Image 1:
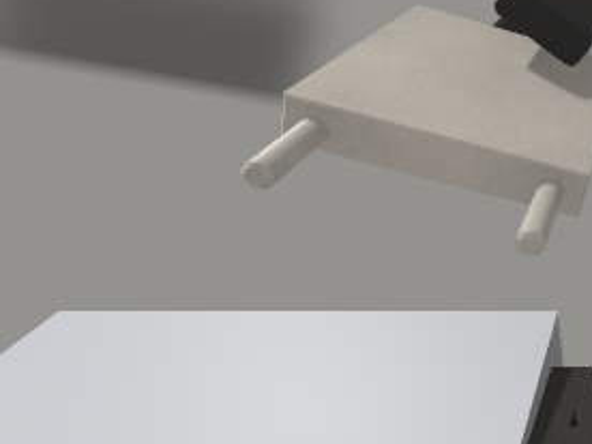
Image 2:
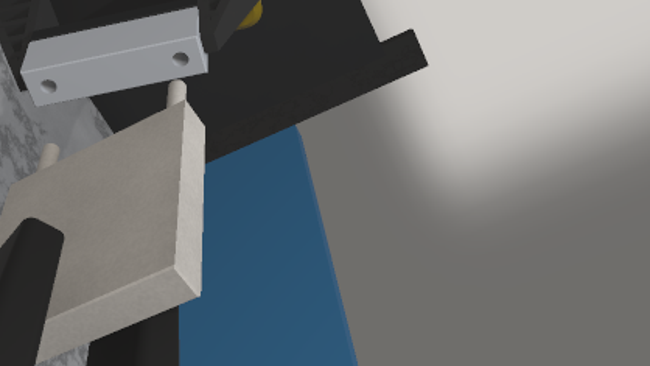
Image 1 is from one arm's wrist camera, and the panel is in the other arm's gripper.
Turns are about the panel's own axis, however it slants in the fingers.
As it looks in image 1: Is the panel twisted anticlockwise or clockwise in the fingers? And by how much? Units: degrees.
Anticlockwise, 23°
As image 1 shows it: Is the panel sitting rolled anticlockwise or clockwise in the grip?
Anticlockwise
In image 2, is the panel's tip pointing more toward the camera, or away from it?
Away
